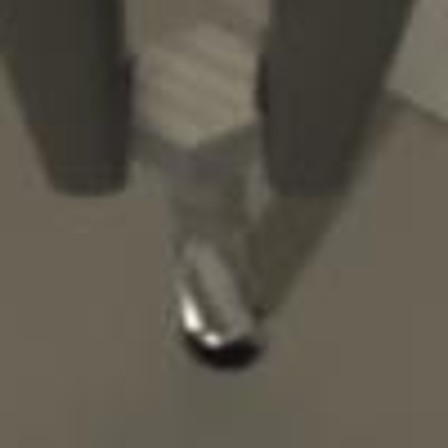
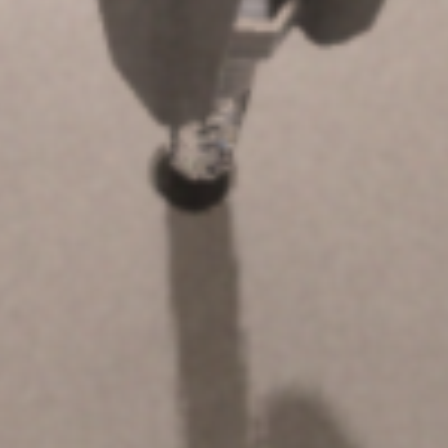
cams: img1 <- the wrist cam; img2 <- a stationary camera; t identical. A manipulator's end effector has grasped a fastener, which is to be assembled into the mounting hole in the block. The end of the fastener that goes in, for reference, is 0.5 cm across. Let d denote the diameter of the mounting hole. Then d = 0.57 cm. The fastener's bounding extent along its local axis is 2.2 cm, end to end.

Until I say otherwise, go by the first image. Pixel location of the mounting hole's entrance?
(227, 331)
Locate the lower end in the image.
(220, 315)
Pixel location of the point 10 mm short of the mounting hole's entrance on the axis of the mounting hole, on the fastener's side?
(230, 245)
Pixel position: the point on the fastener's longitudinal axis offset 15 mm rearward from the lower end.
(204, 167)
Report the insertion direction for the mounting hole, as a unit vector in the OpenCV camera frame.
[0.00, 0.37, 0.93]
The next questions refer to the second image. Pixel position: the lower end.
(198, 151)
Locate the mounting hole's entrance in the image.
(192, 174)
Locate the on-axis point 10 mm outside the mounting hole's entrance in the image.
(199, 101)
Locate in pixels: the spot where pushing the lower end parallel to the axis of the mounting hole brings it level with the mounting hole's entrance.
(197, 168)
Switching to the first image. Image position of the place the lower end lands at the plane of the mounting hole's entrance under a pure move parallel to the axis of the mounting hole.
(219, 334)
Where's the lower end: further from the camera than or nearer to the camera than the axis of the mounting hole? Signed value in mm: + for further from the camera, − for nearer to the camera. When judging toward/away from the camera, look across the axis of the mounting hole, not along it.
-0.3
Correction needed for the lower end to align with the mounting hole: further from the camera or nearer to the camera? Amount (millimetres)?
Further, 0.3 mm
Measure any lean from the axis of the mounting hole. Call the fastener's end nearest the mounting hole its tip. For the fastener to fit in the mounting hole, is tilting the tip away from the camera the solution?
Yes
